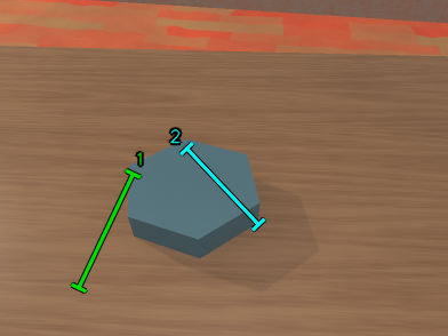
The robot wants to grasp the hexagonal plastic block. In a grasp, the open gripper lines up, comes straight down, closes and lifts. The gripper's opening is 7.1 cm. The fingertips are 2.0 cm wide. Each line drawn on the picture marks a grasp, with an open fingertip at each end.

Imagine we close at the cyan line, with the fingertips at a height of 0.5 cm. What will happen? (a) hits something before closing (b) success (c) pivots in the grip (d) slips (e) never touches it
b
